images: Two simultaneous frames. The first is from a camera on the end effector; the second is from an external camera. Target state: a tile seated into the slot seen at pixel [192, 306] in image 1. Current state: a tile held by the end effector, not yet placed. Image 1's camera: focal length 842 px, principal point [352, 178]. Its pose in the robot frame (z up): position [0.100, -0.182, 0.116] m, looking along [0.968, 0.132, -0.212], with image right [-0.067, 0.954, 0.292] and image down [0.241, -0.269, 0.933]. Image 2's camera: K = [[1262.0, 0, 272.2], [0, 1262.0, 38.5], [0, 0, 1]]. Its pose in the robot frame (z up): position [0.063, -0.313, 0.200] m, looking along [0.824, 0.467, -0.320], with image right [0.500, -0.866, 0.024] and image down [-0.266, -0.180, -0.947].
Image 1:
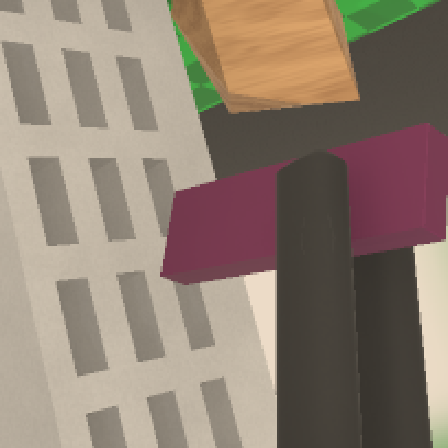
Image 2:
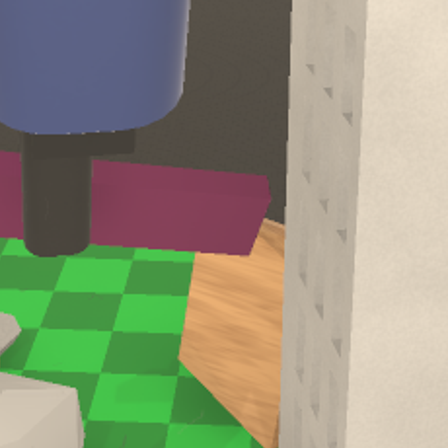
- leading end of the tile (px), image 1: [179, 238]
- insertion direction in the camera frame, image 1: [-0.74, 0.36, 0.56]
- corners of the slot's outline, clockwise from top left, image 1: [169, 267], [194, 264], [215, 345], [191, 350]
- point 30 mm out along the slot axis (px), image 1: [292, 263]
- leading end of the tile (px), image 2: [258, 216]
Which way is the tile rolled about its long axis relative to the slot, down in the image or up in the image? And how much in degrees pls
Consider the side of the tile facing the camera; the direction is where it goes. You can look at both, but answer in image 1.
up, 22°
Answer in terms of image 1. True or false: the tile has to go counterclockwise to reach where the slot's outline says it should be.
True.
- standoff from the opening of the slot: 12.6 mm
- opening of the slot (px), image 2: [307, 140]
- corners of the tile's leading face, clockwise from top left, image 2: [267, 175], [271, 199], [249, 256], [245, 233]
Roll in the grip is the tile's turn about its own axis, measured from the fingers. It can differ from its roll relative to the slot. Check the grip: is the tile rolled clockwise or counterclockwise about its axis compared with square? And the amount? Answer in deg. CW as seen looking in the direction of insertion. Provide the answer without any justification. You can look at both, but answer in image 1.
0°
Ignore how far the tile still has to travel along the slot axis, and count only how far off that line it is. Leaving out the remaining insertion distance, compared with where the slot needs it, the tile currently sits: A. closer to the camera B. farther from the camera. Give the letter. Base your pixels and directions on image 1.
A
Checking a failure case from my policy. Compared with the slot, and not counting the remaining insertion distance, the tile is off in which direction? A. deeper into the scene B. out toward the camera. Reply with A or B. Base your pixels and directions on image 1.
B
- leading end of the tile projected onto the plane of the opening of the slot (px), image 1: [140, 258]
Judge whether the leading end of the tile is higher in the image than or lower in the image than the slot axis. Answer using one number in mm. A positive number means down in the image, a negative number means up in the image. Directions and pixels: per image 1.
-13.8
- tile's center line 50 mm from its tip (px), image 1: [383, 192]
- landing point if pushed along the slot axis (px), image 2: [318, 211]
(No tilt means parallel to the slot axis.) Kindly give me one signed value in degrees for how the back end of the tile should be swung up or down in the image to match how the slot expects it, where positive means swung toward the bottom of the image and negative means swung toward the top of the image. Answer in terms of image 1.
-10°
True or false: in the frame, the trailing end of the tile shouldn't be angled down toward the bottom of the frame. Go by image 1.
True
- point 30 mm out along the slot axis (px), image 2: [167, 150]
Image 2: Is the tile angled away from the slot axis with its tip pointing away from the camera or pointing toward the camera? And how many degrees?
away, 4°
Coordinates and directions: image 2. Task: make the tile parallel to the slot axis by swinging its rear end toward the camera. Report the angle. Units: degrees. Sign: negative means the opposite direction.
-4
